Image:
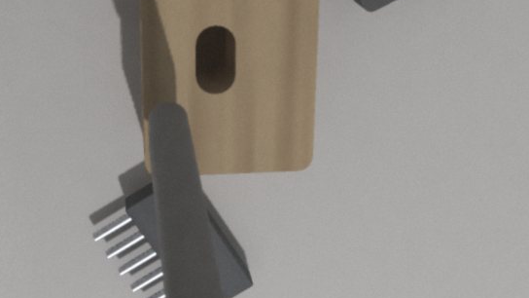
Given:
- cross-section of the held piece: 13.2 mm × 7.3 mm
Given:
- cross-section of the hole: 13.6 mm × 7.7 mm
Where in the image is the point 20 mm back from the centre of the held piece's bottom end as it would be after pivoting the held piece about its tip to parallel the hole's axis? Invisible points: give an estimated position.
(175, 177)

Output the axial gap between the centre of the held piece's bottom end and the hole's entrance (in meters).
0.007 m

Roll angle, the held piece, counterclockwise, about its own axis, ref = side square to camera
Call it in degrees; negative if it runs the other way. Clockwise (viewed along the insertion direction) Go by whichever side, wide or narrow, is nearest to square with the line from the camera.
-8

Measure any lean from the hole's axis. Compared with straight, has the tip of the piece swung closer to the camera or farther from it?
closer

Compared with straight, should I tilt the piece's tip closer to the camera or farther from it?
Farther from the camera.

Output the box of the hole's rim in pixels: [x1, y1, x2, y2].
[195, 25, 235, 93]

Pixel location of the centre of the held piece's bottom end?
(168, 133)

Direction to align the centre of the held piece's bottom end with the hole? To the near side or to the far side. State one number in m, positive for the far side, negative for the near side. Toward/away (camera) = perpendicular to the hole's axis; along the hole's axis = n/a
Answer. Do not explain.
-0.009

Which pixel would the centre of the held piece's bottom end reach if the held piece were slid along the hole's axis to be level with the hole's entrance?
(165, 120)

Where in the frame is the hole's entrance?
(215, 60)
